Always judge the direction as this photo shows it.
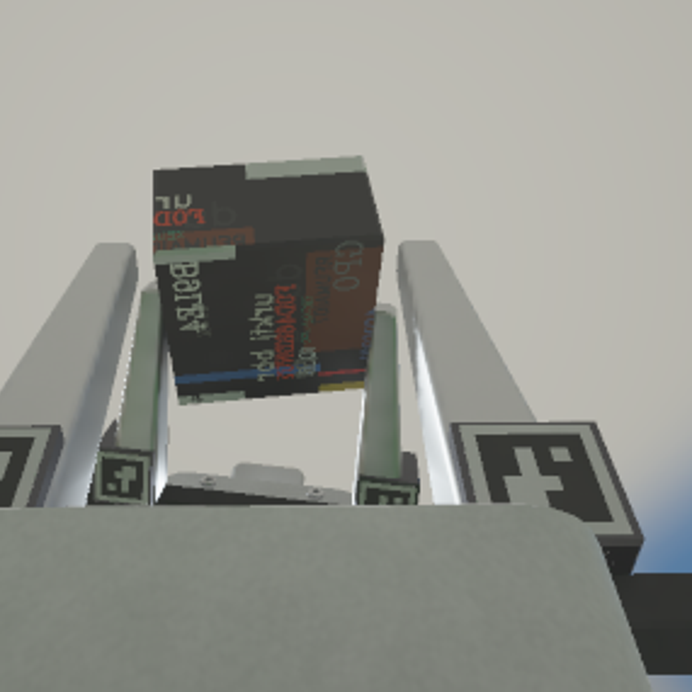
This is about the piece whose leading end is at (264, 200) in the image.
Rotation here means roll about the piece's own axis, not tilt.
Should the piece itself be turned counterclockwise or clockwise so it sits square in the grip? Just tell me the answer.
Clockwise
